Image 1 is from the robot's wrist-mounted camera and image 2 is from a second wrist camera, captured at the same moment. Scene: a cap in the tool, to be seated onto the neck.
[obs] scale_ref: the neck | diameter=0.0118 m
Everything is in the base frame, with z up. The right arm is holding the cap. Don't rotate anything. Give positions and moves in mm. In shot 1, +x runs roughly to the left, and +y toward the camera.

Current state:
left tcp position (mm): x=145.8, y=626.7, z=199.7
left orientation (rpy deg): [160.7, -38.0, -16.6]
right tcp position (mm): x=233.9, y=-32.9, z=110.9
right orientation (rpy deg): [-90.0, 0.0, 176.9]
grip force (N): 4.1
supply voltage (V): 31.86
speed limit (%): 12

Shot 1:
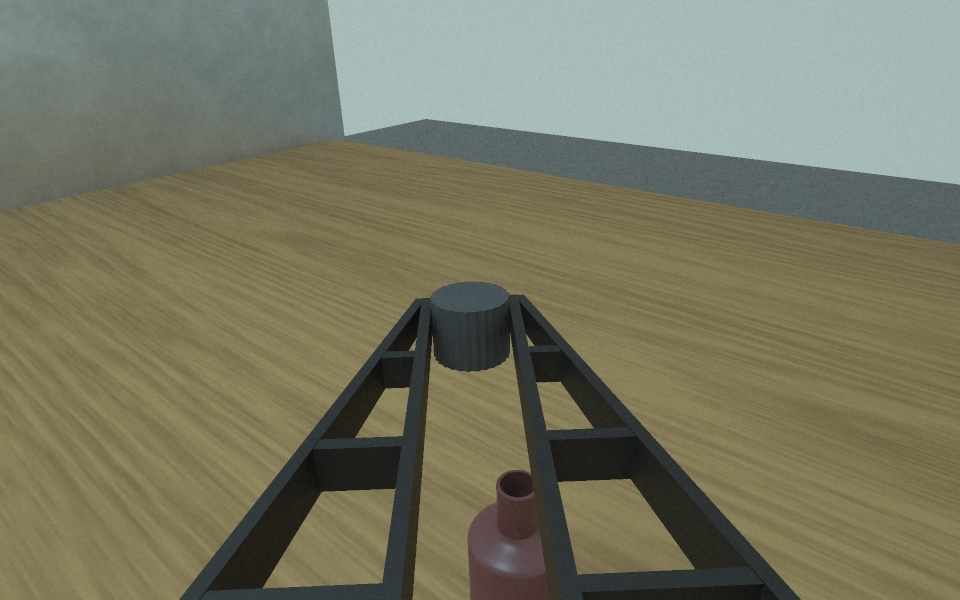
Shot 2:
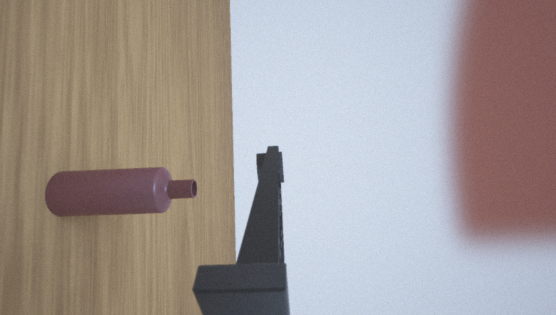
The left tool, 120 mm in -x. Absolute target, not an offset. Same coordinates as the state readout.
x=25.8, y=626.7, z=199.7
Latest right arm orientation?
[-90.0, 0.0, 176.9]
